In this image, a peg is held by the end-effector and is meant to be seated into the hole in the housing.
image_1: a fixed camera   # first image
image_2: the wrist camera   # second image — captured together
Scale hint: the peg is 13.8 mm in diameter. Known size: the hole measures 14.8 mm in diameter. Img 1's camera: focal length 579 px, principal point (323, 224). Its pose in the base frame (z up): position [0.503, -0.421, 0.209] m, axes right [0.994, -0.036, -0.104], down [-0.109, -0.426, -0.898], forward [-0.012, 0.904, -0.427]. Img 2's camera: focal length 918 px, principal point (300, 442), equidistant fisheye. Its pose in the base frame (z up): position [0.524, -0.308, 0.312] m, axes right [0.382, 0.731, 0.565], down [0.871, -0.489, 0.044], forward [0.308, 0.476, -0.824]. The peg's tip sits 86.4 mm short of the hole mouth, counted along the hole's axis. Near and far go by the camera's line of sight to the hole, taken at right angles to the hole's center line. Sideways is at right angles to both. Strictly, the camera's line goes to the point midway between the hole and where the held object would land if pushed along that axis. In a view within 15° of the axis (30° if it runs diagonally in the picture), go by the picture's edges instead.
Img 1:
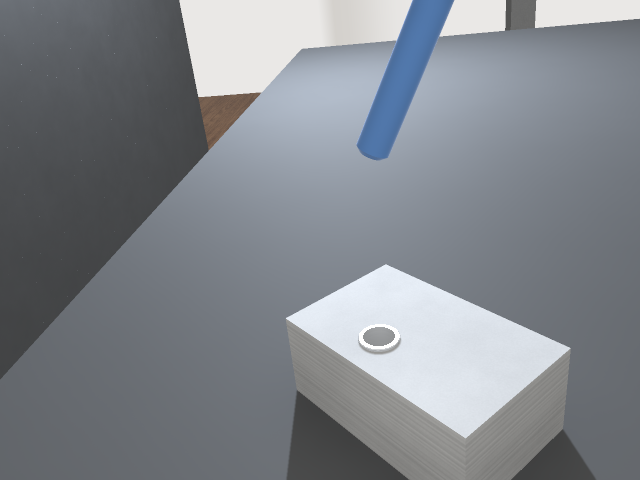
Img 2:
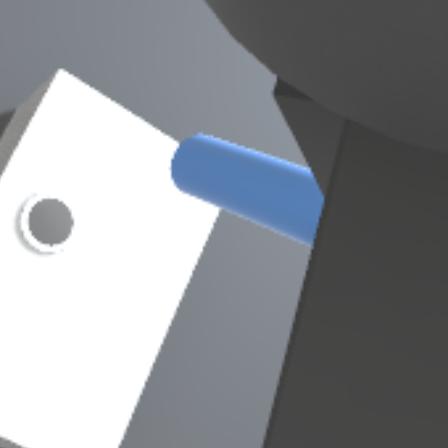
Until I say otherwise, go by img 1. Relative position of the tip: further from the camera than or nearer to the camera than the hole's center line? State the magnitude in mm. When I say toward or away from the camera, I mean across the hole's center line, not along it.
2.5 mm further
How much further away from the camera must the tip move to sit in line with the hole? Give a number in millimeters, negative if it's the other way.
-2.5
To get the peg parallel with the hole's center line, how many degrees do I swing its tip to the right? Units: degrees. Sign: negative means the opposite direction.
25
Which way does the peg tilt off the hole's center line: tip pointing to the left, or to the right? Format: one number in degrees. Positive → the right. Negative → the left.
-25
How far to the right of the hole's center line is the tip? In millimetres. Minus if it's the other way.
2.2
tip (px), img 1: (370, 154)
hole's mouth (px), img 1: (379, 336)
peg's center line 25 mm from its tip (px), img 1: (394, 95)
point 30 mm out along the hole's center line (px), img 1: (374, 280)
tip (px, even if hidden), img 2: (191, 162)
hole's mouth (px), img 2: (50, 221)
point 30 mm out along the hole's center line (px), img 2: (86, 203)
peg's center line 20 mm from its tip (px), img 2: (245, 182)
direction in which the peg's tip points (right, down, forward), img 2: [-0.64, -0.43, 0.64]
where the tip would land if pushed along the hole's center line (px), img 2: (60, 226)
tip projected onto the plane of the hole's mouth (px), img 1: (383, 332)
